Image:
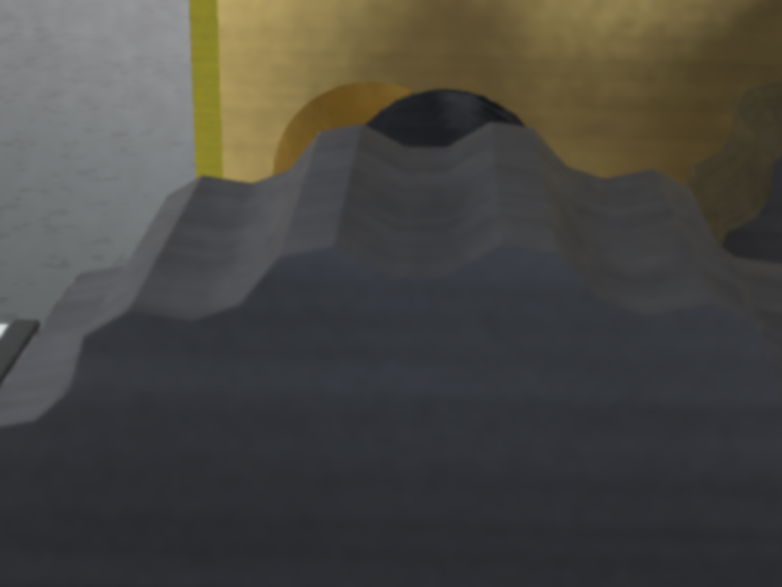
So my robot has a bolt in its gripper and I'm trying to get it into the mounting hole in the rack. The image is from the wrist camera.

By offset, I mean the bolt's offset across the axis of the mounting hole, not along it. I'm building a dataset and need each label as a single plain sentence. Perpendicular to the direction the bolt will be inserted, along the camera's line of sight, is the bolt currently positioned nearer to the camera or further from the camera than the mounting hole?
It is positioned nearer to the camera.
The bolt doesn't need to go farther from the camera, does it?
Yes, it does.
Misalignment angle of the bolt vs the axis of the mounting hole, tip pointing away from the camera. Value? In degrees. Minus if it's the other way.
0.1
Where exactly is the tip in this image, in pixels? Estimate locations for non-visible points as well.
[444, 183]
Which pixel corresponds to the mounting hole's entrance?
[372, 178]
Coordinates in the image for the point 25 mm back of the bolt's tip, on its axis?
[442, 284]
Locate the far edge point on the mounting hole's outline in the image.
[363, 270]
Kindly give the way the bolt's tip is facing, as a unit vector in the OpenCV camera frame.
[0.01, -0.36, 0.93]
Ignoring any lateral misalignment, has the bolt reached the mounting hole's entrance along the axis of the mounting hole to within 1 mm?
no
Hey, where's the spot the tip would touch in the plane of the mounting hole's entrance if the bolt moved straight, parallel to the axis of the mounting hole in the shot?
[445, 159]
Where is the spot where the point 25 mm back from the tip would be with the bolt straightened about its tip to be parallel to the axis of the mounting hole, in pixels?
[441, 284]
